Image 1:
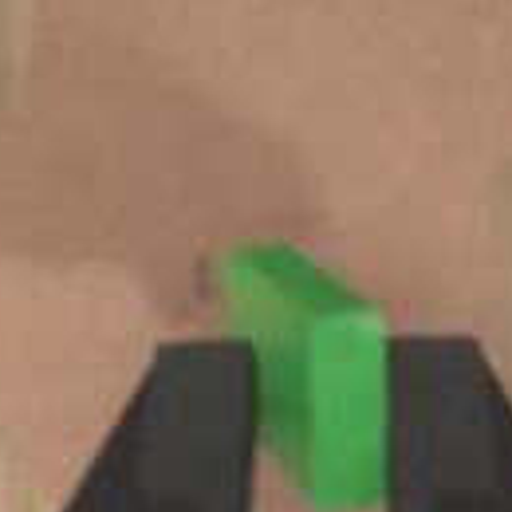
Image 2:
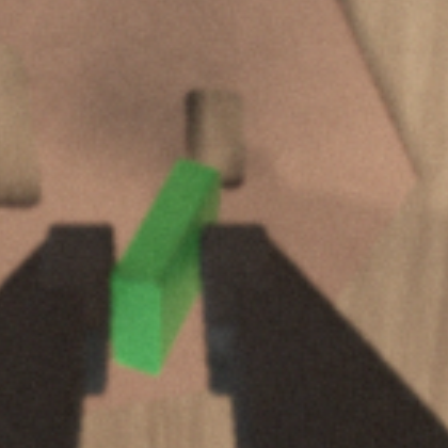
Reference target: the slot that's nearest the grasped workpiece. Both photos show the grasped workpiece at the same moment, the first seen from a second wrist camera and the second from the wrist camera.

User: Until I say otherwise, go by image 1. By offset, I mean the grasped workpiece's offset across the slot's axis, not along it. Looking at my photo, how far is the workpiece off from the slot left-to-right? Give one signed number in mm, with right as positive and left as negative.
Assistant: +1.7 mm
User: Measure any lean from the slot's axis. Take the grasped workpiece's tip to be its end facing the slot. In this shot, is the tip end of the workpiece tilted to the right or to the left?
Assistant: It's tilted to the left.
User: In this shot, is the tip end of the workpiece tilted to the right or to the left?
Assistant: It's tilted to the left.
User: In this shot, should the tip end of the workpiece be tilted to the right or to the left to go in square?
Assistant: It should be tilted to the right.
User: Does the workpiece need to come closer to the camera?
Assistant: No.
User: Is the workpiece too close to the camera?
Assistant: Yes.
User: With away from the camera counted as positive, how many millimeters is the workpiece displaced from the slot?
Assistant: -3.1 mm
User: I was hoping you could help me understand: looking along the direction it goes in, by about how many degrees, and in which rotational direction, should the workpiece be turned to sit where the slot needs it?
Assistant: 3° counterclockwise
